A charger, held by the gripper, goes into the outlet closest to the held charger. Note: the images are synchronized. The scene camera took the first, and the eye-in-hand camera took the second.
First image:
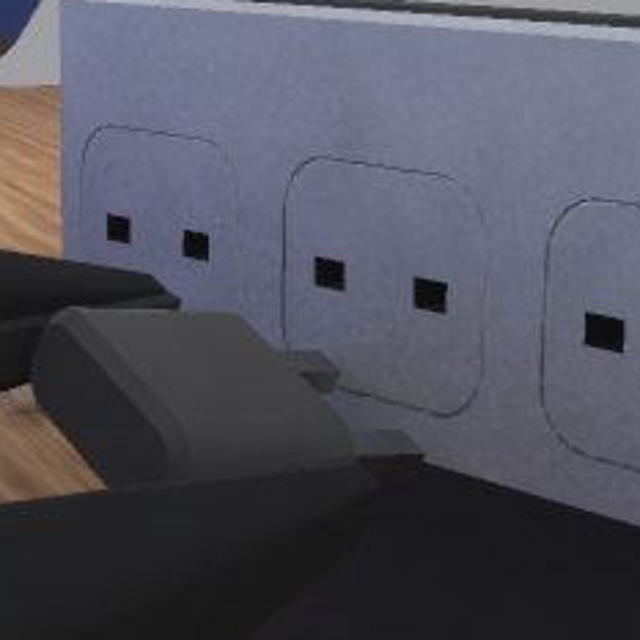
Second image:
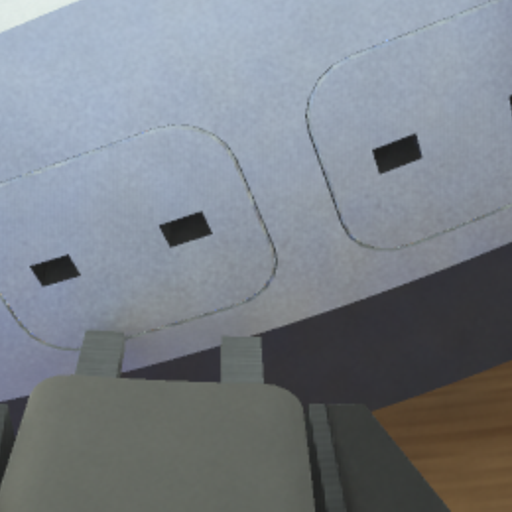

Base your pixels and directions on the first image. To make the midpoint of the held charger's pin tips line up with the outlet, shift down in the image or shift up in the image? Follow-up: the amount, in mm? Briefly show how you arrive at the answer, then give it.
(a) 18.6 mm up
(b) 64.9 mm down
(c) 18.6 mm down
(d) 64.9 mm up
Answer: Tip at (368,411), outlet at (378,284)
Gap along the axis ≈ 2.5 mm
Pushed straight in, it lands at (380,408)
Its miss has a component of 122.8 px down in the image
Scale that way ≈ 6.61 px/mm
Offset = 122.8 / 6.61 = 18.6 mm
So: a
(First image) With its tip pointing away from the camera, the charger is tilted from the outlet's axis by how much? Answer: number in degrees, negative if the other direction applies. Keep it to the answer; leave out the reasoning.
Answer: +1
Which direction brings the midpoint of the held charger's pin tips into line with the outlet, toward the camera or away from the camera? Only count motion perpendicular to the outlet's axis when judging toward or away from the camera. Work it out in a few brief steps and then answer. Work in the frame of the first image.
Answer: The first image: tip at (368,411), outlet at (378,284)
The second image: tip at (172,341), outlet at (118,251)
Let g be the gap along the axis, d the offset away from the first image's camera, and s the offset downward in the first image
s ≈ 18.6 mm
In the first image it looks 4.2 mm out along the axis: 0.74 g + 0.67 d - 0.03 s = 4.2
In the second image it looks 10.0 mm across the axis (right is positive): -0.71 d + 0.7 s = 10.0
Solving: g = 2.6 mm, d = 4.3 mm
So: Toward
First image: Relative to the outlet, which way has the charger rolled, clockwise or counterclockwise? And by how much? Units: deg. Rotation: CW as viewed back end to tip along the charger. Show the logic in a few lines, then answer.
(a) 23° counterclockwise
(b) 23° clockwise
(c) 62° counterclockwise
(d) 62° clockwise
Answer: Across its tip, its midline runs from (363,421) to (373,400)
Matched to the outlet, that would run from (366,423) to (370,398)
So it's rolled about 23° clockwise
So: b
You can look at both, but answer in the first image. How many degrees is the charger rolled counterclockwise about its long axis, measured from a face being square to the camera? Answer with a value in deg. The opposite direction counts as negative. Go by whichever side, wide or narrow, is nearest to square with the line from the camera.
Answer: -35
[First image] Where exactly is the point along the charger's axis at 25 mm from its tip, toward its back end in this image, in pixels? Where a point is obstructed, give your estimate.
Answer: (239,413)
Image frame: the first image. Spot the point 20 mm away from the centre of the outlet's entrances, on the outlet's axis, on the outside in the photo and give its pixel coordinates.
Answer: (276,299)
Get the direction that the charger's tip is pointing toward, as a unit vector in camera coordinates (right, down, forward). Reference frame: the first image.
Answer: [0.79, -0.01, 0.61]
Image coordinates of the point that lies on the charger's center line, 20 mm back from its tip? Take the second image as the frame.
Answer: (164,426)
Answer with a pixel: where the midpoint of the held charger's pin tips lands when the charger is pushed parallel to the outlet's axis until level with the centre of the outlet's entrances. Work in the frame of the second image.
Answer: (172,331)
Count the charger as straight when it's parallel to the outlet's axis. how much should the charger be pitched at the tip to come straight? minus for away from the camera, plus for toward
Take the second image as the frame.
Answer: +6°
